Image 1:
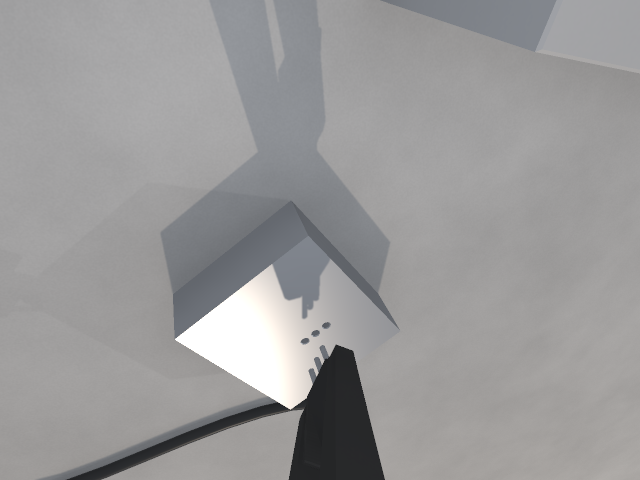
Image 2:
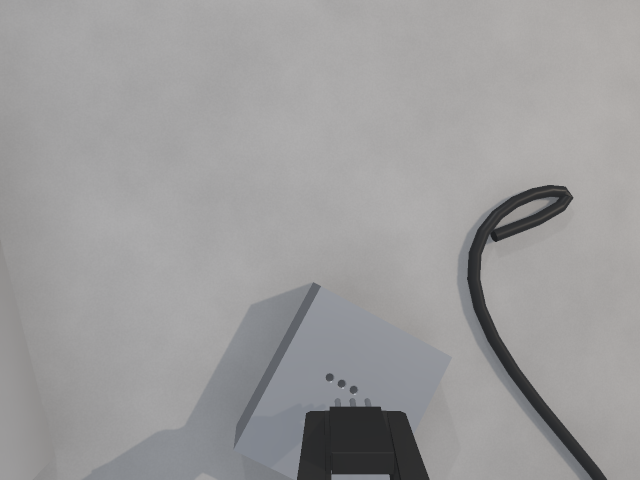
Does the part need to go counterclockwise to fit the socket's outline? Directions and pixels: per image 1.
No
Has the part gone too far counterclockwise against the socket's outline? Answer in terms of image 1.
Yes
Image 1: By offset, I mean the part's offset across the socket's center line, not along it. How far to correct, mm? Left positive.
-2.9 mm
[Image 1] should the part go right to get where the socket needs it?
yes
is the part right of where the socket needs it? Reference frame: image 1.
no
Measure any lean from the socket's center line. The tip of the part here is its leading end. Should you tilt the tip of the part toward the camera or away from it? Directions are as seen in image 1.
toward
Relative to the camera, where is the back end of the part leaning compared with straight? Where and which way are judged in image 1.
Toward the camera
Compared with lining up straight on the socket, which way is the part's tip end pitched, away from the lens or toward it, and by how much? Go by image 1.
Away from the lens, 10°
